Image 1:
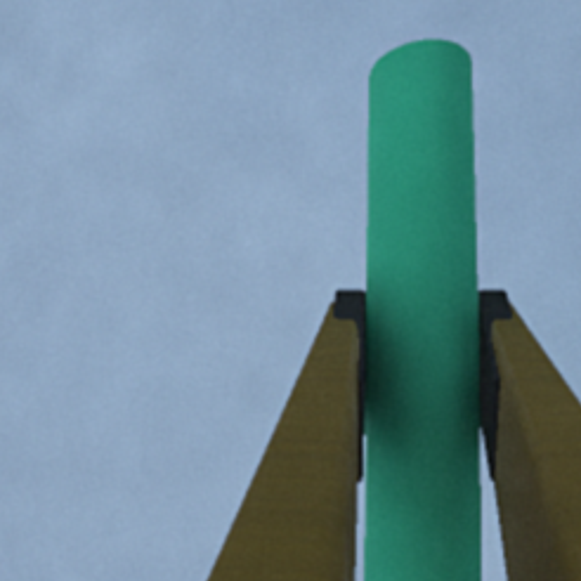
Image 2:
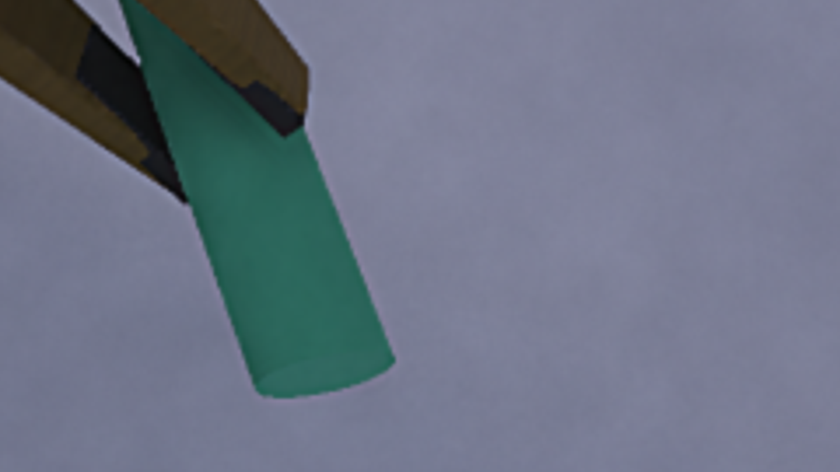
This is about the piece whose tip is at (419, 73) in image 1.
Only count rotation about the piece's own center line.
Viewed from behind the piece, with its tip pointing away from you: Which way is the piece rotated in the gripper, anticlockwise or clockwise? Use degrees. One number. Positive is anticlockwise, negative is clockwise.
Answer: -13
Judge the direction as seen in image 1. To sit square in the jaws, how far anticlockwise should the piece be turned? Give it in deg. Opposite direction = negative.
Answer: 13
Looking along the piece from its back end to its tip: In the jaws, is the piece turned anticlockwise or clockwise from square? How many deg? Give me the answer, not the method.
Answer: 13° clockwise
